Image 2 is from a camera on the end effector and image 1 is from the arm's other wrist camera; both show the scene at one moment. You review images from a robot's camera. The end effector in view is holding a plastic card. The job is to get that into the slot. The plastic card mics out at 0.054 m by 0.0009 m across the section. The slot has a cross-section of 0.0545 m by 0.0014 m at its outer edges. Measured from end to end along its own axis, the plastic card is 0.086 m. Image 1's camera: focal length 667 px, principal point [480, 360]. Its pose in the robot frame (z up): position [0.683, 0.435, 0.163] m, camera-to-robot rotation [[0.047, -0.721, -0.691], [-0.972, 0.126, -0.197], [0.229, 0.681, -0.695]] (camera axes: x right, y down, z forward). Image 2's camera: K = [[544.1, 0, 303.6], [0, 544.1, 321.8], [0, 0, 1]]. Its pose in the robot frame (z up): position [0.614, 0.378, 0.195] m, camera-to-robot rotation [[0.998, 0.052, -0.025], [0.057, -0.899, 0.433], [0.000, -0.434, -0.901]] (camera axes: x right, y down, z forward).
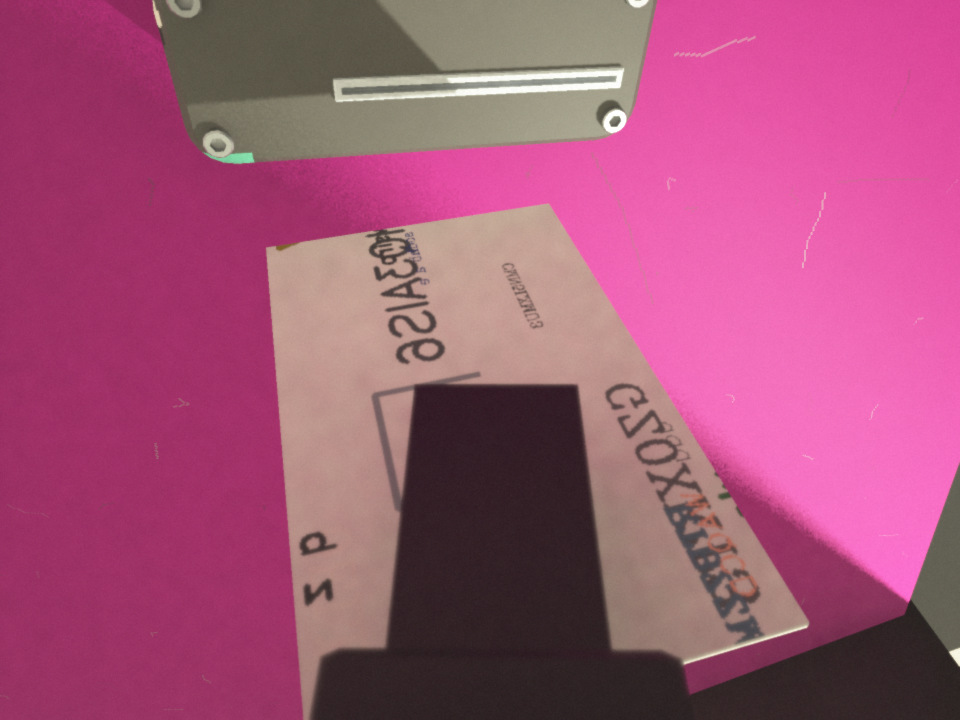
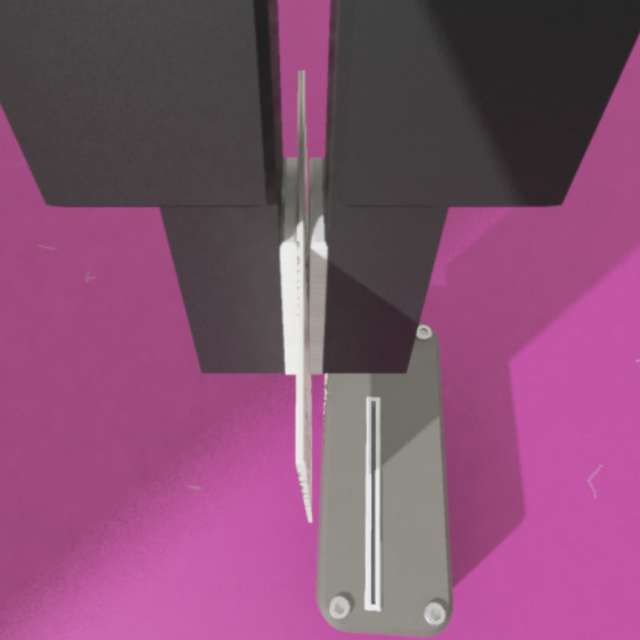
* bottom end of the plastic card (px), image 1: [412, 226]
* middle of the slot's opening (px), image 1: [484, 84]
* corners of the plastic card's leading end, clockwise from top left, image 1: [273, 245], [541, 203], [541, 207], [274, 249]
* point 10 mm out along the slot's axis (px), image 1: [497, 106]
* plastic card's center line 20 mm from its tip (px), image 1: [435, 292]
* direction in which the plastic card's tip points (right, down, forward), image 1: [-0.26, -0.69, 0.67]
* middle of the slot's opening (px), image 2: [373, 494]
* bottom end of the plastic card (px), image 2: [309, 413]
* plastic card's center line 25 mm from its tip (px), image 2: [308, 385]
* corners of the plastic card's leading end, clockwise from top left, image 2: [307, 324], [311, 324], [312, 515], [308, 515]
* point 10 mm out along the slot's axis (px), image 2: [377, 489]
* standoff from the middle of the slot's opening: 18 mm
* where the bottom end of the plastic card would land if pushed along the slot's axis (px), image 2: [309, 430]
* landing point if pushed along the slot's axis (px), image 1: [399, 180]
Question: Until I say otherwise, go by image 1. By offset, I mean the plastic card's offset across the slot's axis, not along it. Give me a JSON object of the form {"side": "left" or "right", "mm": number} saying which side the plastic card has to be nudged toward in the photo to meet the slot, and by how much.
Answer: {"side": "right", "mm": 23}
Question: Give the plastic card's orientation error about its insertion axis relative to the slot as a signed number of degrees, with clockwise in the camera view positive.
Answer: -3°
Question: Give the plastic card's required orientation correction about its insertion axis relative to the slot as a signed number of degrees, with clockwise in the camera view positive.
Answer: 3°
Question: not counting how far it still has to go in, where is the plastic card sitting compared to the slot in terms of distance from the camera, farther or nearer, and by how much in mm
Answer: farther, 11 mm
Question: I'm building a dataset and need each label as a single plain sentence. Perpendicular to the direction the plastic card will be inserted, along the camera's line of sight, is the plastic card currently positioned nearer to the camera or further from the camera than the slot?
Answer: It is positioned further from the camera.
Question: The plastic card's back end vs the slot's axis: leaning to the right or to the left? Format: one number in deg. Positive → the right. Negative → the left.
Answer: 1
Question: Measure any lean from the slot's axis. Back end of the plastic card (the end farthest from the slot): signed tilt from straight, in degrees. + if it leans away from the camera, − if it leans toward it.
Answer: 2°
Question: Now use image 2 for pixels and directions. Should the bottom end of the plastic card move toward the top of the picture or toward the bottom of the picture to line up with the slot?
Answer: down
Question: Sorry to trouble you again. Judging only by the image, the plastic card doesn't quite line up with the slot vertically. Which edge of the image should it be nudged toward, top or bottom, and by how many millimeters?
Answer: Bottom, 18 mm
